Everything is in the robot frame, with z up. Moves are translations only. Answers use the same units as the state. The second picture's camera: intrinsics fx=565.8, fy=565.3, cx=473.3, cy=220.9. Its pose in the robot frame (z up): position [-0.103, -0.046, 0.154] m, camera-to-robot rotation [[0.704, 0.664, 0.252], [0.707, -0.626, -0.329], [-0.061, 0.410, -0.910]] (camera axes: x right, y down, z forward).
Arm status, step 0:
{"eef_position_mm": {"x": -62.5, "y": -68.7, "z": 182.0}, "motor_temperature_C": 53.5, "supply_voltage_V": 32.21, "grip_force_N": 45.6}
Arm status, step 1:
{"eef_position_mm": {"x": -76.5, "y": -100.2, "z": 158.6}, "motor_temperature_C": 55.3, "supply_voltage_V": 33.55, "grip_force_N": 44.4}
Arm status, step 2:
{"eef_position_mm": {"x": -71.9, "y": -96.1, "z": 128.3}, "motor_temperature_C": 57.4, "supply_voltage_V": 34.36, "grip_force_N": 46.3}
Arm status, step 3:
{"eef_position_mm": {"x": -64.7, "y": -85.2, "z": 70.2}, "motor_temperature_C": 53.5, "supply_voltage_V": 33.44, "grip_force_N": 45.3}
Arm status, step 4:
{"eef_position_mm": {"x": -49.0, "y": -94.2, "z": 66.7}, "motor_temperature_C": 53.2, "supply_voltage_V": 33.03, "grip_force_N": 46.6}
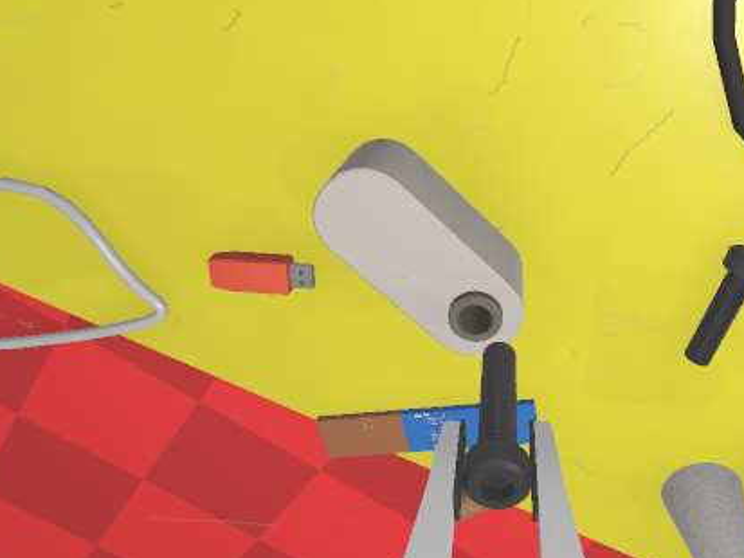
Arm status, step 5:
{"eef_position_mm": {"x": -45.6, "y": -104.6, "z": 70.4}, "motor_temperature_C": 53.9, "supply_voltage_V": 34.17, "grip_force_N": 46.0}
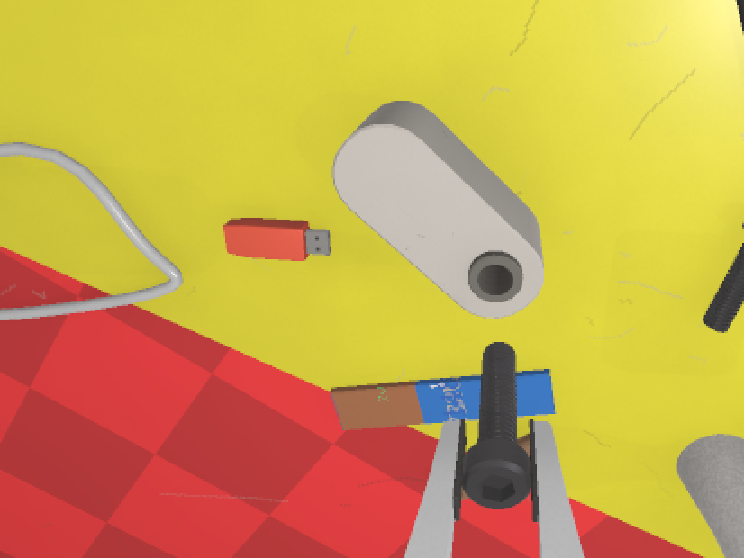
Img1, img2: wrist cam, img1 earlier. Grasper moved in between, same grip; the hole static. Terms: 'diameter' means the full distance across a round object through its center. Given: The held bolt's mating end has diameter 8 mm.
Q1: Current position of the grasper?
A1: {"x": -45.6, "y": -104.6, "z": 70.4}
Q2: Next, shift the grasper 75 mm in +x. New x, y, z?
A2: {"x": 29.4, "y": -104.6, "z": 70.4}
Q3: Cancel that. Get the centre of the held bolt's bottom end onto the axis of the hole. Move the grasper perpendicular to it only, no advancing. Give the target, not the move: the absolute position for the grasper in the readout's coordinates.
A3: {"x": -54.5, "y": -97.9, "z": 70.4}
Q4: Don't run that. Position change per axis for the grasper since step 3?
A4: {"x": 19.1, "y": -19.4, "z": 0.2}
